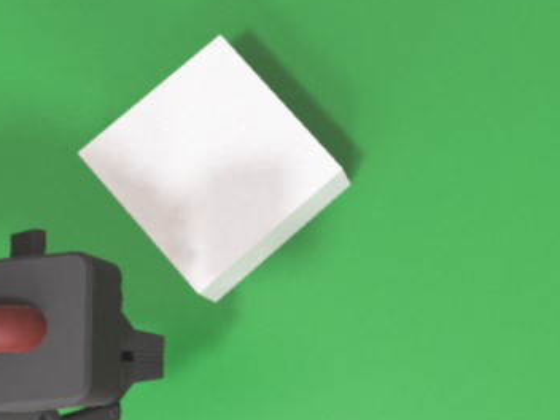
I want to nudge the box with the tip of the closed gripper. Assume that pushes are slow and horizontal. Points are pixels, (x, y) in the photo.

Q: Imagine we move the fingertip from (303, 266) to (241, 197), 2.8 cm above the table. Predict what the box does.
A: It slides along with almost no turn.
